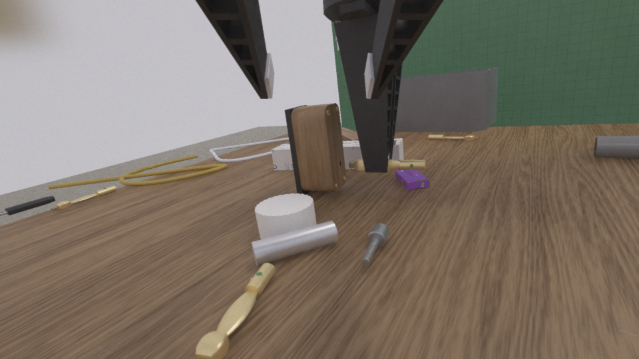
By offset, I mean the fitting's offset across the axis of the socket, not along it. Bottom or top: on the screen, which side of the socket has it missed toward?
bottom
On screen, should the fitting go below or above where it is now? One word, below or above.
above
